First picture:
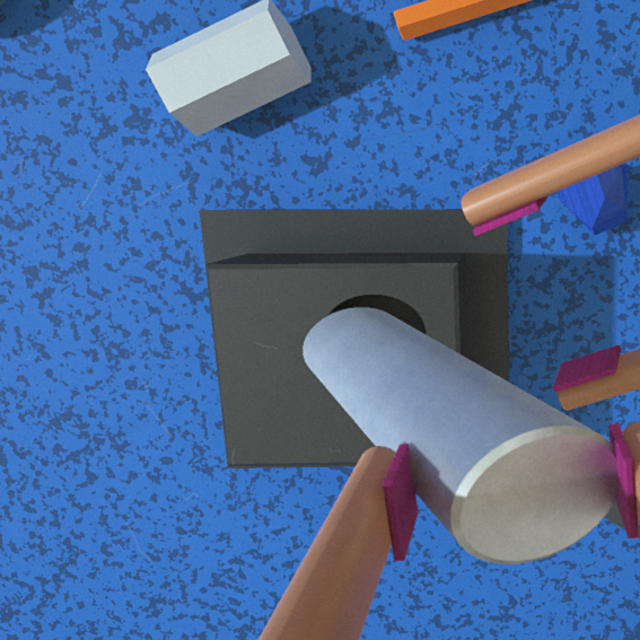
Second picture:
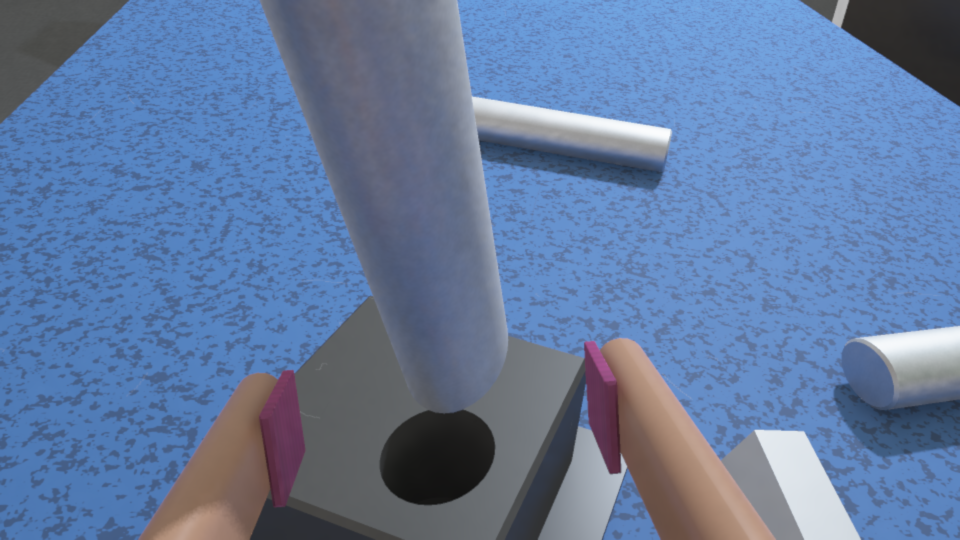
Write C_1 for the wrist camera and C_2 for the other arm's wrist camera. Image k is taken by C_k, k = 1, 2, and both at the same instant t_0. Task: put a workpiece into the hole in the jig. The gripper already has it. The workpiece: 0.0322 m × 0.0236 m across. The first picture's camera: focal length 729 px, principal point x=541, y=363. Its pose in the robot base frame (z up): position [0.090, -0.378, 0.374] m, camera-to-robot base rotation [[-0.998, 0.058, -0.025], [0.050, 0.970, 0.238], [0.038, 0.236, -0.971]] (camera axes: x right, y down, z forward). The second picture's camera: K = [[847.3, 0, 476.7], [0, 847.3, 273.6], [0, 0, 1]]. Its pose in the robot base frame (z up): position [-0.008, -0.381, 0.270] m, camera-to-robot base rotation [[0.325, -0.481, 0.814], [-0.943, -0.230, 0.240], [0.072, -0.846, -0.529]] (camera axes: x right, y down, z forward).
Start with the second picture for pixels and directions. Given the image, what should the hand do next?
Tilt the workpiece's rear end 10 deg right and 24 deg away from the camera, pivoting on its tip. Turn it 5 deg clockwise, as seen from its rear end. Move the workpiece 2.8 mm left. Then guide it straight in.
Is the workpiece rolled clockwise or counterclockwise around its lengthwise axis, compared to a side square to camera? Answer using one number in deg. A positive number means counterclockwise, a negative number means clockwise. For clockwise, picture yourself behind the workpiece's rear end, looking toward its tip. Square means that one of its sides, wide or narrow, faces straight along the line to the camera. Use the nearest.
-30
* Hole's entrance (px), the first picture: x=374, y=333
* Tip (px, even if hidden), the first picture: x=354, y=344
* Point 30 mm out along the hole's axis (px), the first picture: x=357, y=351
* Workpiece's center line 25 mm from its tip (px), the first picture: x=376, y=361
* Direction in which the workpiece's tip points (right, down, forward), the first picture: [-0.47, -0.22, 0.86]
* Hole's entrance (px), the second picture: x=438, y=453
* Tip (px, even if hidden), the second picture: x=457, y=353
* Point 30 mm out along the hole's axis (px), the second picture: x=444, y=360
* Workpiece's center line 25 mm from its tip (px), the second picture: x=442, y=295
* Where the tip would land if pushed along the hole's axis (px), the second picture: x=449, y=457
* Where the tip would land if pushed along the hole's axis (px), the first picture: x=374, y=324
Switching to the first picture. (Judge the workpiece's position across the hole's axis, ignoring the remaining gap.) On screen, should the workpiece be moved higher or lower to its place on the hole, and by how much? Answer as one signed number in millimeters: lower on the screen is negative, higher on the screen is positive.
-3.1 mm
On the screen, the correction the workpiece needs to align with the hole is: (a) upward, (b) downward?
(b) downward
